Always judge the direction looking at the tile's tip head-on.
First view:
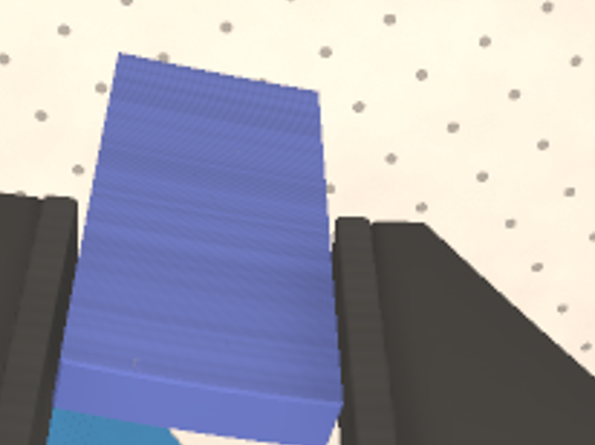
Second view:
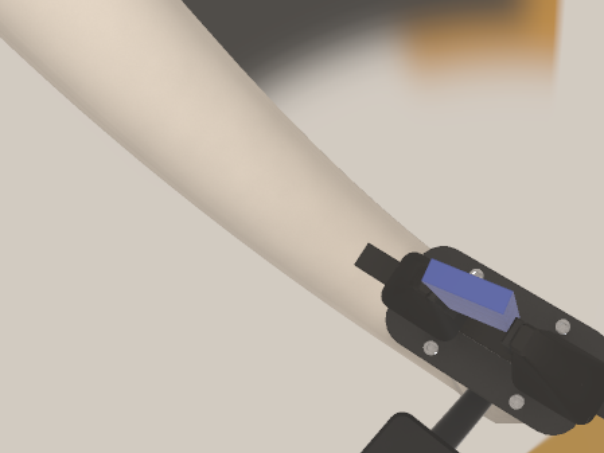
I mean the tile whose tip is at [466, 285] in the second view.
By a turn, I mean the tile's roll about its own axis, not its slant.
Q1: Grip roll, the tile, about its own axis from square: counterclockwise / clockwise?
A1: counterclockwise
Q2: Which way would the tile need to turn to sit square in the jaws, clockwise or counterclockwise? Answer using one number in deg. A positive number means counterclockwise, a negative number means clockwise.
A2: -8
